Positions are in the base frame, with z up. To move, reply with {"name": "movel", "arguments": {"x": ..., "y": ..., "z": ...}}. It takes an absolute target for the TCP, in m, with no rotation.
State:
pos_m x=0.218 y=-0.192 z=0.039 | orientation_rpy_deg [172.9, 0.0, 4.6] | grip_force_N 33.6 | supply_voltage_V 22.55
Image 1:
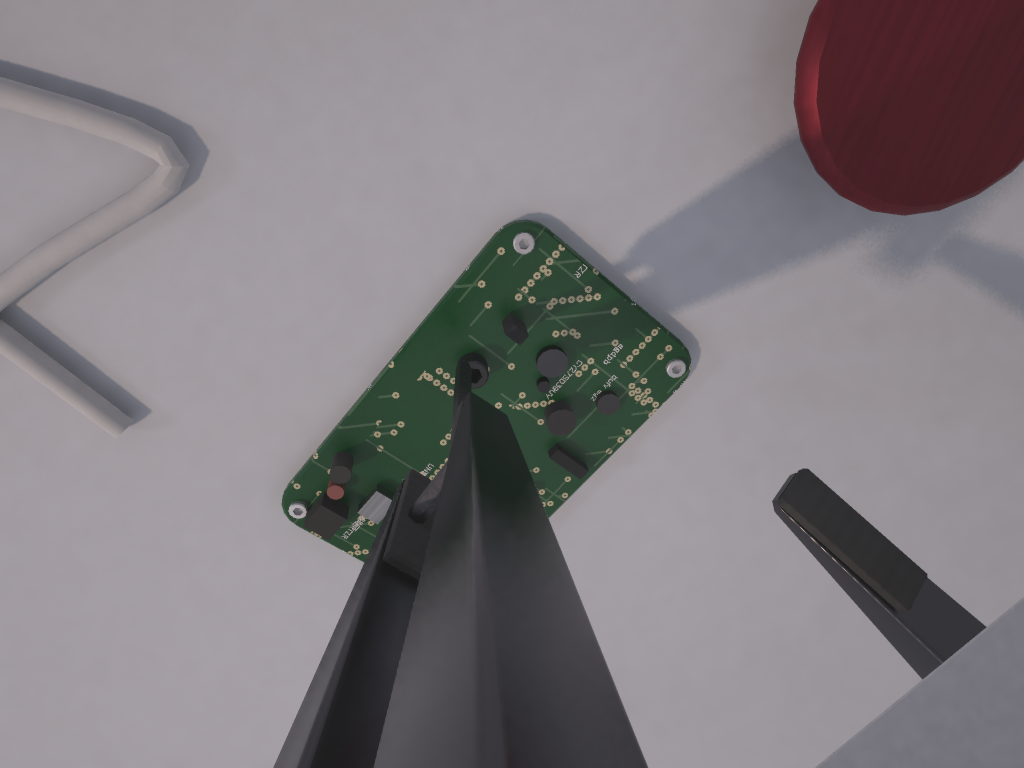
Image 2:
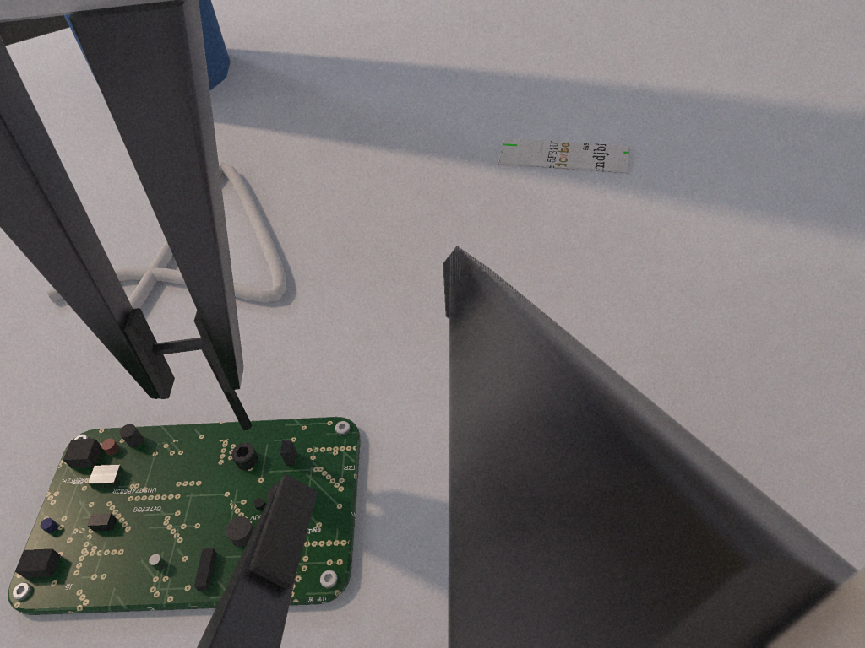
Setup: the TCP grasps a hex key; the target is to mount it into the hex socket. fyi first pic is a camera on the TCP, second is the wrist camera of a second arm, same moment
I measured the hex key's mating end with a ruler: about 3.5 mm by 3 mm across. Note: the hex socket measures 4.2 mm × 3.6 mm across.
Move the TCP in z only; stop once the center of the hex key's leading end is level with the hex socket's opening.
{"name": "movel", "arguments": {"x": 0.218, "y": -0.192, "z": 0.033}}
